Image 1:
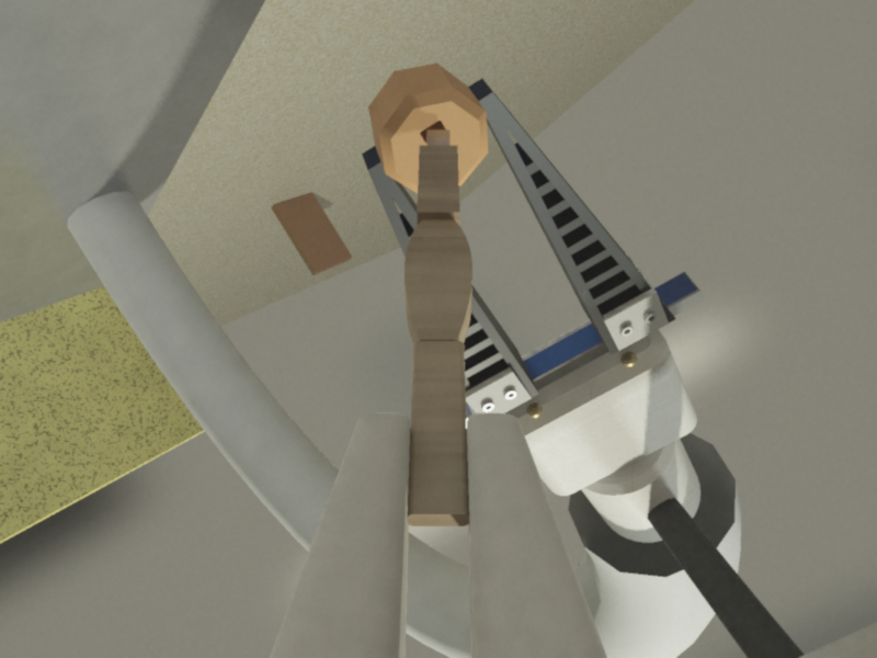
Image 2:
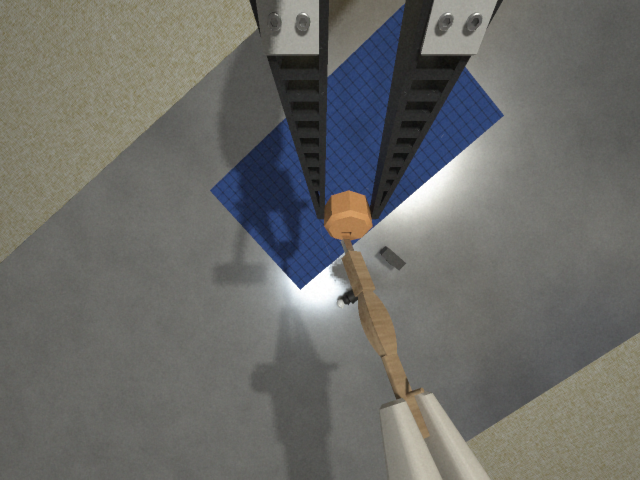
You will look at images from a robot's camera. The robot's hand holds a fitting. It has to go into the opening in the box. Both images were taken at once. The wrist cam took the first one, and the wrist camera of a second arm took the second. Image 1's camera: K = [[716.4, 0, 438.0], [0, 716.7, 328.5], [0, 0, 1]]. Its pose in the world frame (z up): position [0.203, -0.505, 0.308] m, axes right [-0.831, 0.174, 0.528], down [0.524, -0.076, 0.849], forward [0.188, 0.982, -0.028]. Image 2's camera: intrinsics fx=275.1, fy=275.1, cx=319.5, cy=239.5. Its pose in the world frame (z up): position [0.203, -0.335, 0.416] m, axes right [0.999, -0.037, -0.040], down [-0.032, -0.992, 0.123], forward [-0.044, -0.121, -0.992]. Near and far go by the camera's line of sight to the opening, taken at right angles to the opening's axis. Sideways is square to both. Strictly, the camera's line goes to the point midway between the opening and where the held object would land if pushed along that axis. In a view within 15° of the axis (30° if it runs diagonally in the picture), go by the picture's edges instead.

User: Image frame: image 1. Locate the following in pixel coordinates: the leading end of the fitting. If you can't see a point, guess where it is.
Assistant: (438, 135)

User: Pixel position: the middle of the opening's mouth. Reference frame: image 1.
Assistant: (433, 132)

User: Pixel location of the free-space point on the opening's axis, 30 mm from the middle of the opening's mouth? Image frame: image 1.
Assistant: (470, 202)

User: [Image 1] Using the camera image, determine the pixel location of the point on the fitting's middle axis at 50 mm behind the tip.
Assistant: (438, 300)

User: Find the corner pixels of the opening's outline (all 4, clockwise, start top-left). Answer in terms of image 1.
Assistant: (419, 132), (440, 119), (447, 131), (426, 144)

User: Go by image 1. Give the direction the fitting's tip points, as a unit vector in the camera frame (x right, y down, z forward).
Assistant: [0.00, -0.73, 0.69]

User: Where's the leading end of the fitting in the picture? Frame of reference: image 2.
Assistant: (345, 240)

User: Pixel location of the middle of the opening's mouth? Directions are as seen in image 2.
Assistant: (346, 233)

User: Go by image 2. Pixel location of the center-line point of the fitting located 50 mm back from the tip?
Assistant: (380, 331)

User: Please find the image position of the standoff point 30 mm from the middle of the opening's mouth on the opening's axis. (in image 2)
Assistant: (349, 283)

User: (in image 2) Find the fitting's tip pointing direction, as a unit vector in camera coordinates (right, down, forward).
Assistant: [-0.25, -0.79, 0.55]

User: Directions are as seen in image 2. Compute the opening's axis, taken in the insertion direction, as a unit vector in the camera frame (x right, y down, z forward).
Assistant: [0.00, -0.81, 0.59]

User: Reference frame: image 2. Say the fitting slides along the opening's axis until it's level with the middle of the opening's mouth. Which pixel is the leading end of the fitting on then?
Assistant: (344, 234)

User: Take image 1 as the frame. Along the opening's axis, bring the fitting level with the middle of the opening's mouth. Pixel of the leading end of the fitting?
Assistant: (434, 127)

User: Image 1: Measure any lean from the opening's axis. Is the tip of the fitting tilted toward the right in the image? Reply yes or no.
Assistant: yes

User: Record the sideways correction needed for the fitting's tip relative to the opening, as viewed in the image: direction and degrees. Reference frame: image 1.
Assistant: Left, 14.7°

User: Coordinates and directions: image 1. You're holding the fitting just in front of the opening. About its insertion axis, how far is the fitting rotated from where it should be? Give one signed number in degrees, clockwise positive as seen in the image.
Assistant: +27.5°

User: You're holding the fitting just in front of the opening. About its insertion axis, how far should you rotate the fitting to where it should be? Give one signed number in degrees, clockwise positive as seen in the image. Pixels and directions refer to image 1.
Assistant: -27.5°

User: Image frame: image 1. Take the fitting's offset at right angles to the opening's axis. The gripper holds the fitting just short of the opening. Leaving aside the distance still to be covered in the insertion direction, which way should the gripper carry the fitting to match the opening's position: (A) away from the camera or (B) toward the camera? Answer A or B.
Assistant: A

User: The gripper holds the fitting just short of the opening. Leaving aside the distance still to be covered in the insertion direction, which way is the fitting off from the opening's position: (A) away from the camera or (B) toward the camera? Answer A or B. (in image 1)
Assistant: B

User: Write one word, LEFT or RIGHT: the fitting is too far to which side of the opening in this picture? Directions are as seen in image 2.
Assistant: LEFT

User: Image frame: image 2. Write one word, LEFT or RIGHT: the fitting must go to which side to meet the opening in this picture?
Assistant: RIGHT
